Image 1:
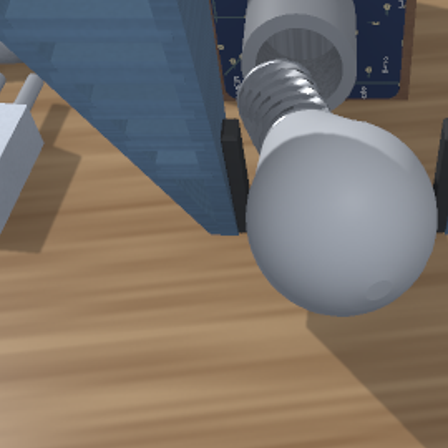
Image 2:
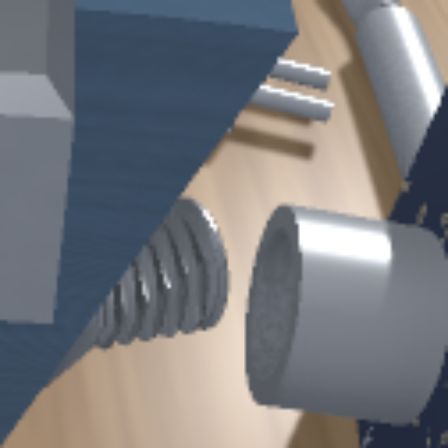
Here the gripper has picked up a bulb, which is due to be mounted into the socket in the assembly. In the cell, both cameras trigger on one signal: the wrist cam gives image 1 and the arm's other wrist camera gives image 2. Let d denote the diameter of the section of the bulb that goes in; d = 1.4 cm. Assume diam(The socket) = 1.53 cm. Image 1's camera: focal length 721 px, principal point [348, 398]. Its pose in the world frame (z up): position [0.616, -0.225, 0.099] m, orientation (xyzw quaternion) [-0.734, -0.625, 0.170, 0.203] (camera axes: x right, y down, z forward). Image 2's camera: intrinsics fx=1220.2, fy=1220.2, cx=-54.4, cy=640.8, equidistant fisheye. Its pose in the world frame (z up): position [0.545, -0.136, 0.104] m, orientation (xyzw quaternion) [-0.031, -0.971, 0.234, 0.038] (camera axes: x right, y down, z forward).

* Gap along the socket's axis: 7.2 mm
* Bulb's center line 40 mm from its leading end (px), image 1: [364, 264]
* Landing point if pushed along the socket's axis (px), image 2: [268, 273]
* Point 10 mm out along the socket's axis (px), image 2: [172, 290]
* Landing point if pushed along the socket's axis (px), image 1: [276, 67]
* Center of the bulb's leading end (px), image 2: [198, 263]
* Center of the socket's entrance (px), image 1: [299, 69]
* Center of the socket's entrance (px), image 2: [271, 304]
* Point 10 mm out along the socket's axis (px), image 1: [297, 106]
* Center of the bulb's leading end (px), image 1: [274, 94]
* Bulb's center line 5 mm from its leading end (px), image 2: [153, 270]

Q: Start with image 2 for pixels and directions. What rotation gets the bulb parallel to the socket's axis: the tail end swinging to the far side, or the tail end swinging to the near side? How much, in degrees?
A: Far side, 15 degrees

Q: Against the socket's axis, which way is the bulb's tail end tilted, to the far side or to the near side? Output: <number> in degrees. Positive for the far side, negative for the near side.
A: -15

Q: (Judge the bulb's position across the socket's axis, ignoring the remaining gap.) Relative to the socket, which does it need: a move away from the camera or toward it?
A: toward
